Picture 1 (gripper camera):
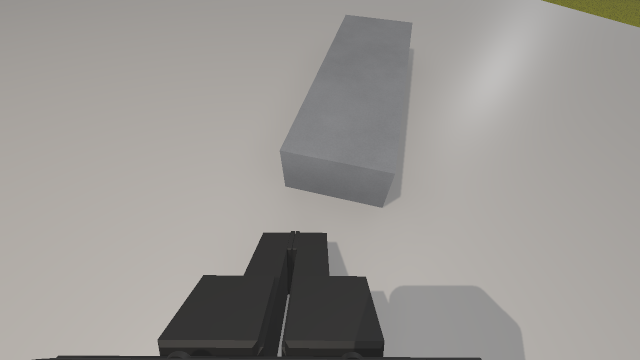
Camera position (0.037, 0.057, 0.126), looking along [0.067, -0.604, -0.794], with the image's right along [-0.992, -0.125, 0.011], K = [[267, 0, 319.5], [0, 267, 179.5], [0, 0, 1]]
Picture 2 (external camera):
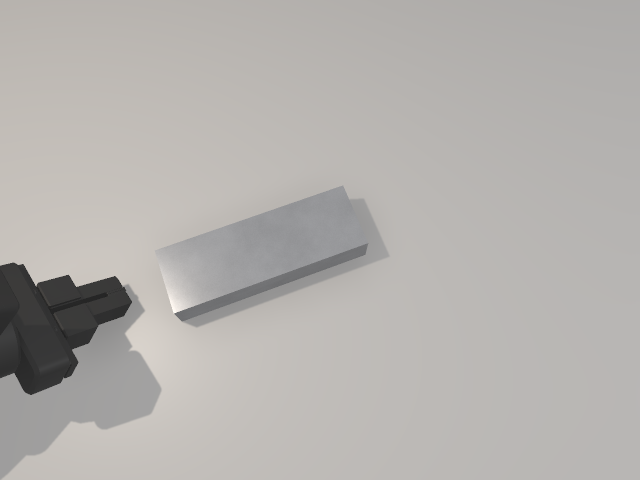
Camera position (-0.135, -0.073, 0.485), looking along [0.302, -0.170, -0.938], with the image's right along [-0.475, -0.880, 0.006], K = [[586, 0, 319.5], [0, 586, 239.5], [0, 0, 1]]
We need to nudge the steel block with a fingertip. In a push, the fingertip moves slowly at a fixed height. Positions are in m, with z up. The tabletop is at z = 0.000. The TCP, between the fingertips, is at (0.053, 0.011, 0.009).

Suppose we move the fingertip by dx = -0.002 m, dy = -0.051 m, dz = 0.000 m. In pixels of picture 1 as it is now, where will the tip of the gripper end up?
(316, 167)

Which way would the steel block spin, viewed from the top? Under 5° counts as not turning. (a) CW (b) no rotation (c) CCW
b
